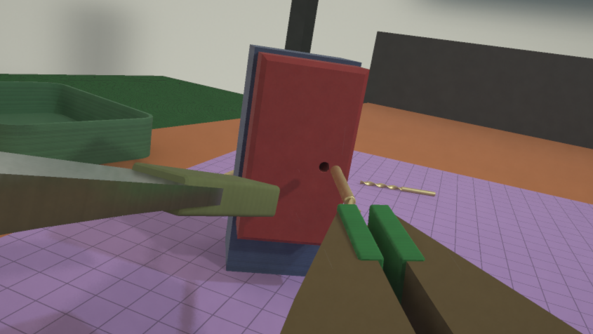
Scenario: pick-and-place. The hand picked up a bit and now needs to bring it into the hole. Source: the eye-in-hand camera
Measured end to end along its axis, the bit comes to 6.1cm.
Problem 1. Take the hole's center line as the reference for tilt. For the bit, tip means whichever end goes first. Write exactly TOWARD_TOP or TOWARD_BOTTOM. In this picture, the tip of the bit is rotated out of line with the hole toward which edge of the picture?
TOWARD_TOP
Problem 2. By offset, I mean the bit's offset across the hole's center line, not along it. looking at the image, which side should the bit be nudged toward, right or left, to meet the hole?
left
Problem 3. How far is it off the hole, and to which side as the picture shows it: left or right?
1 mm to the right
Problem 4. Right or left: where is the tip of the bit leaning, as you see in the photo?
right
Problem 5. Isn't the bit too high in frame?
Yes
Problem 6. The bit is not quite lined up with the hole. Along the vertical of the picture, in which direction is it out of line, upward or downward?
Upward
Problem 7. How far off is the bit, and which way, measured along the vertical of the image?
2 mm toward the top
